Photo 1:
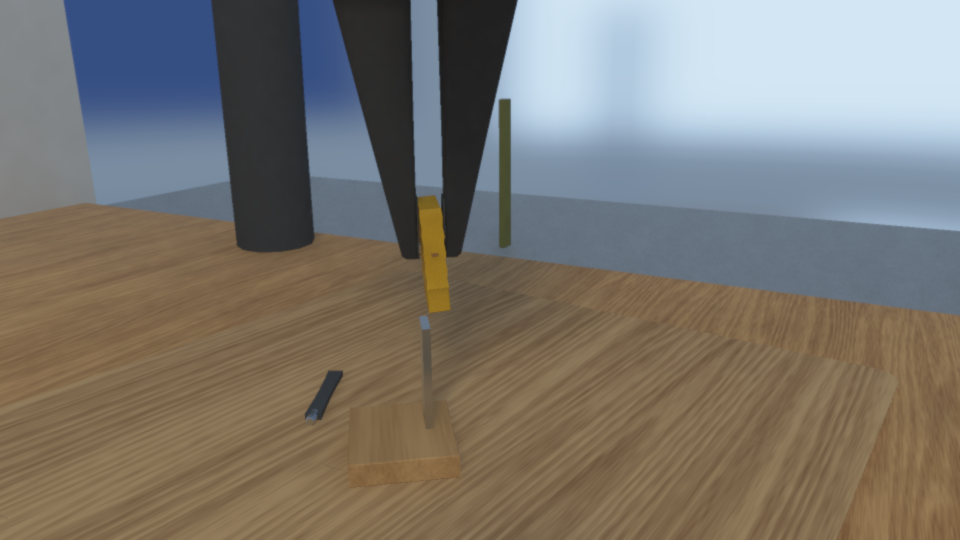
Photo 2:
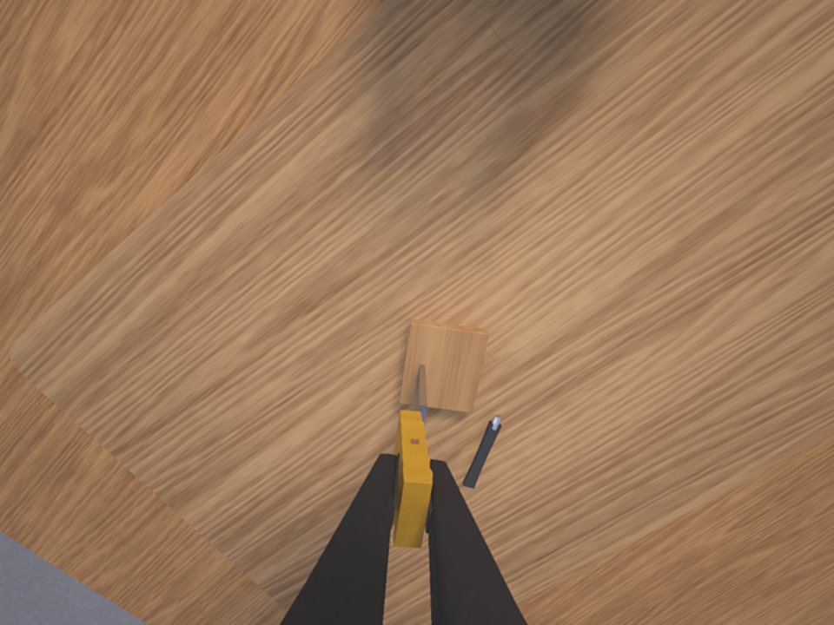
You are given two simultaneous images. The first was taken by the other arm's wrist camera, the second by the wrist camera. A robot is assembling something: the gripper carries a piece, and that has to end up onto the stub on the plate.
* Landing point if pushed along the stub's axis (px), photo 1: (438, 320)
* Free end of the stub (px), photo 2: (420, 421)
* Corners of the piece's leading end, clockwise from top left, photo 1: (424, 294), (445, 292), (451, 310), (429, 313)
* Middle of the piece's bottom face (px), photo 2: (407, 433)

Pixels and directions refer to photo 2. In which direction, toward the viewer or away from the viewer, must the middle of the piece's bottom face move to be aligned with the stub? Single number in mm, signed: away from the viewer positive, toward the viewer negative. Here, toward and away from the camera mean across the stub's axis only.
-1
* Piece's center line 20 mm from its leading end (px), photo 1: (432, 252)
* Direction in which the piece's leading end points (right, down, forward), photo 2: [-0.07, -0.21, 0.98]

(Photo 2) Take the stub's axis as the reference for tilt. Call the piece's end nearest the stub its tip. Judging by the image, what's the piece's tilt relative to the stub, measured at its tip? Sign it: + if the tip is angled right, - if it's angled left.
-4°

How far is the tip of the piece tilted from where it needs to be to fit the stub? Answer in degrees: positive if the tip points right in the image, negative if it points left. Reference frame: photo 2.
-4°
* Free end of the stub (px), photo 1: (424, 322)

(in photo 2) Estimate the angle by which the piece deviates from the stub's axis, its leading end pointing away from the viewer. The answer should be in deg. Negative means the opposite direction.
2

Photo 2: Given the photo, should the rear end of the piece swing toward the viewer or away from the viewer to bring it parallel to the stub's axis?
Away
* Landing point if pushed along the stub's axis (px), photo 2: (407, 422)
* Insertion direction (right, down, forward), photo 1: [0.01, 0.96, 0.28]
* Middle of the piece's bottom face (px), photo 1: (437, 302)
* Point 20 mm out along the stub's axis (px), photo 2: (421, 454)
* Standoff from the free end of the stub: 7 mm
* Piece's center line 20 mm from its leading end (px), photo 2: (409, 468)

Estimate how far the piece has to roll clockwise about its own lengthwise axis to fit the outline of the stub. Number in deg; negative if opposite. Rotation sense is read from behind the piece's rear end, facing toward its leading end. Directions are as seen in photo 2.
0

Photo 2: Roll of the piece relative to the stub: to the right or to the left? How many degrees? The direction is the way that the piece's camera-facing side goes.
0°
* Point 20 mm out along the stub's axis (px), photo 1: (422, 271)
